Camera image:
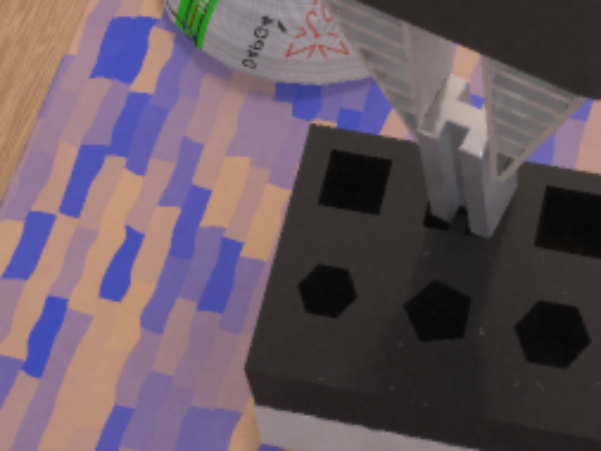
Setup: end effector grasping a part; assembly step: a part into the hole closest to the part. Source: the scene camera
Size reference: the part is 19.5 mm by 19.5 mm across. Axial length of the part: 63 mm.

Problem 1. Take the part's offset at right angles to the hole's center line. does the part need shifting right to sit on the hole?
no
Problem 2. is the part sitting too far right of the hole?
yes
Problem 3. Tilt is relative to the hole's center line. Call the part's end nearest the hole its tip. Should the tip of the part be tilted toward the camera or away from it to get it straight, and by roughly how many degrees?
Toward the camera, 3°
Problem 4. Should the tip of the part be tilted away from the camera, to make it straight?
No
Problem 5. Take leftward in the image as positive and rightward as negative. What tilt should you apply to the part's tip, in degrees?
3°
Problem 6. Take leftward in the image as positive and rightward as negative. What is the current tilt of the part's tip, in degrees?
-3°
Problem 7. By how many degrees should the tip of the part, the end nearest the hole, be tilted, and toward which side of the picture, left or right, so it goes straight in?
3° to the left
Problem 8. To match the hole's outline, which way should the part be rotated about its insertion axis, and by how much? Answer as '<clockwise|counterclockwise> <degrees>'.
counterclockwise 15
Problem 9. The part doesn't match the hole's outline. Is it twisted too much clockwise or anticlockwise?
clockwise
